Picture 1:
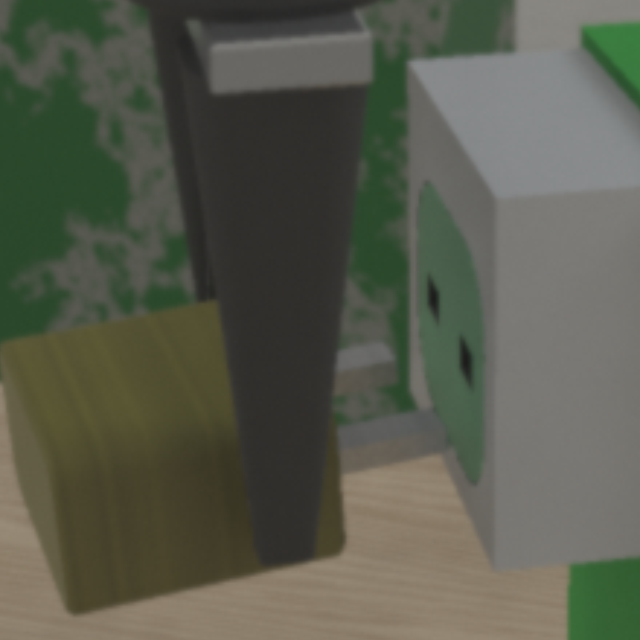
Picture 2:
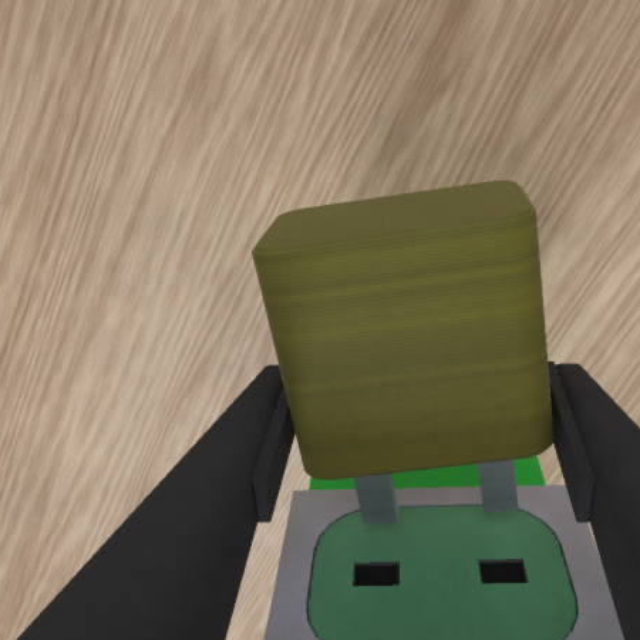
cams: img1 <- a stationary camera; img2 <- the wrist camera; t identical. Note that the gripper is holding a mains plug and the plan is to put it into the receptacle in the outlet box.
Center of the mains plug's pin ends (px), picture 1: (416, 394)
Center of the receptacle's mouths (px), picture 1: (449, 329)
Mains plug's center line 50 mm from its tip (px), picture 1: (78, 466)
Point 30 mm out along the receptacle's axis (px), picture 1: (241, 348)
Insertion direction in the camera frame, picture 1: [0.98, -0.09, 0.15]
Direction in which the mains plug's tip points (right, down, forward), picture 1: [0.95, -0.19, 0.24]
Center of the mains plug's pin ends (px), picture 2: (440, 512)
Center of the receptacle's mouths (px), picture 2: (439, 572)
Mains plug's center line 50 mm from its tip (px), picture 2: (399, 253)
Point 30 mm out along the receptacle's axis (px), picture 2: (440, 427)
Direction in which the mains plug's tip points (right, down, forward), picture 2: [0.15, 0.91, 0.39]
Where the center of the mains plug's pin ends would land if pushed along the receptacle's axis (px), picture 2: (440, 532)
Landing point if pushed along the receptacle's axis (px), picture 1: (448, 391)
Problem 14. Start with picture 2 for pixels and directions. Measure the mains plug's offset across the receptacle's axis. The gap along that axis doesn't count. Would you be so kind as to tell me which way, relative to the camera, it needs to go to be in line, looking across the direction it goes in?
Toward the camera
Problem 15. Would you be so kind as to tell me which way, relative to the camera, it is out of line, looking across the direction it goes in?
Away from the camera
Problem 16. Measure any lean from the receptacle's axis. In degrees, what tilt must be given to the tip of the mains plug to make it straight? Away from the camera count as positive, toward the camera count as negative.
+3°
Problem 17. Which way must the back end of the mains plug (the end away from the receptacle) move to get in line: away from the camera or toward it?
Toward it
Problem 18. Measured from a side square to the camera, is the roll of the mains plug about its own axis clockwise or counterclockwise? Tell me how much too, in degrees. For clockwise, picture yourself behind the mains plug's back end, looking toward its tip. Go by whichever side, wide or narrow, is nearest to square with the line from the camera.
Clockwise, 4°
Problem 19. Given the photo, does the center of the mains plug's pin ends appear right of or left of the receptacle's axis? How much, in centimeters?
Right, 0.01 cm
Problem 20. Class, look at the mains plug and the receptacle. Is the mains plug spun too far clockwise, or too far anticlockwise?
clockwise
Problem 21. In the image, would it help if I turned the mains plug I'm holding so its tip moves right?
No
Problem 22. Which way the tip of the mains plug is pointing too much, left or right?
It points too much to the right.
